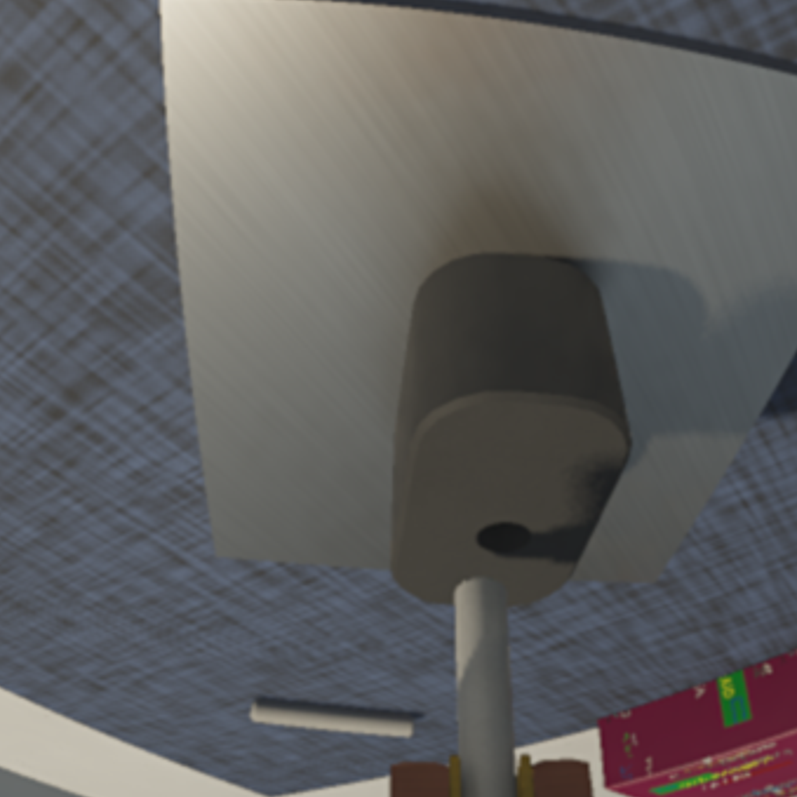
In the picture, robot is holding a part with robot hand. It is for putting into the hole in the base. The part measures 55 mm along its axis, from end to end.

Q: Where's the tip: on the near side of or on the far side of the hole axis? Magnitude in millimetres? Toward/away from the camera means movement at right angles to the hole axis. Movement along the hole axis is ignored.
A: 1.3 mm to the far side
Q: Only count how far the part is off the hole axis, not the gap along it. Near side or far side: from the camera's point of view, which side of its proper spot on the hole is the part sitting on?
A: Far side
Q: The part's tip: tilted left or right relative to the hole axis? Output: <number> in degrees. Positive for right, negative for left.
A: 0
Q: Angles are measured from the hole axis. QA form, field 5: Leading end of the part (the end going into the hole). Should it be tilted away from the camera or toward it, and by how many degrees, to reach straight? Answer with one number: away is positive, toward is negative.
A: -2°
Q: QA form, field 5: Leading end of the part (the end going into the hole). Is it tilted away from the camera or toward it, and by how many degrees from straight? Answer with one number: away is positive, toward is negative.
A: 2°
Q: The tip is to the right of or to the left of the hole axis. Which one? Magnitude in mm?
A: 4.0 mm left
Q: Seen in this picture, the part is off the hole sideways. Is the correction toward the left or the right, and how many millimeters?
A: Toward the right, 4.0 mm
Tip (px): (480, 585)
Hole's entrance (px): (503, 537)
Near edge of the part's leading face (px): (479, 576)
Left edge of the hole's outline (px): (475, 539)
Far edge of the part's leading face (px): (481, 593)
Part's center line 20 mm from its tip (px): (485, 704)
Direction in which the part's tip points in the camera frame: [0.00, -0.73, 0.68]
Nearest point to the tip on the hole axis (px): (506, 579)
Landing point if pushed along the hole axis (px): (478, 543)
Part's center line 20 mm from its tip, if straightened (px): (484, 706)
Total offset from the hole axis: 4.2 mm
